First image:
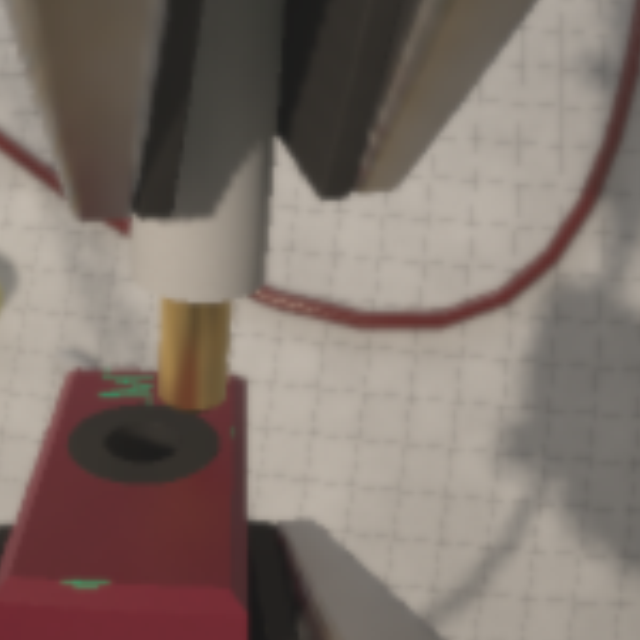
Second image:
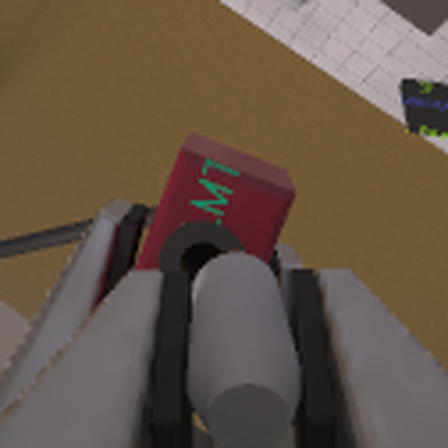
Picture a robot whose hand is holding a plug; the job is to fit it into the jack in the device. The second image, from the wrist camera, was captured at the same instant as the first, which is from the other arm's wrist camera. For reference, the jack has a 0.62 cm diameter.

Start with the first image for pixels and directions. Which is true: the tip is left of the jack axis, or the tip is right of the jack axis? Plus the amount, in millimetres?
3.8 mm right

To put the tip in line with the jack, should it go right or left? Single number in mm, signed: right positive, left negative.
-3.8

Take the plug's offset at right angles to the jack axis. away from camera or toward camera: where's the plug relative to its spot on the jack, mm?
away from camera, 1.5 mm

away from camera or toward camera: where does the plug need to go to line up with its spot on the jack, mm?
toward camera, 1.5 mm

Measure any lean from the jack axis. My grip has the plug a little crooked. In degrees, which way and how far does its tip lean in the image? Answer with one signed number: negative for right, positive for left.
2.1°

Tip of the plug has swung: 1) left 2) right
1

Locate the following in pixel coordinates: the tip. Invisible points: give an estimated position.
(191, 401)

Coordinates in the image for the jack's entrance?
(143, 442)

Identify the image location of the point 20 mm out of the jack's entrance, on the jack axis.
(140, 202)

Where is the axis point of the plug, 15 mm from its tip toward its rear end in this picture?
(200, 224)

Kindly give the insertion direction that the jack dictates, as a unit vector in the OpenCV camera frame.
[0.00, 0.95, 0.31]

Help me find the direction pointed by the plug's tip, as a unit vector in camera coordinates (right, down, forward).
[-0.04, 0.94, 0.33]

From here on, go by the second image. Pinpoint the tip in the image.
(233, 267)

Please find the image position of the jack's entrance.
(203, 264)

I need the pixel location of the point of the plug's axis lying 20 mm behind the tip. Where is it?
(238, 319)

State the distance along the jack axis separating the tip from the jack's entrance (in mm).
2.9

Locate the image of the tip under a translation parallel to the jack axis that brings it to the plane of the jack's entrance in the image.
(233, 262)

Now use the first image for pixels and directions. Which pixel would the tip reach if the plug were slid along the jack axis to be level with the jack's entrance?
(190, 432)
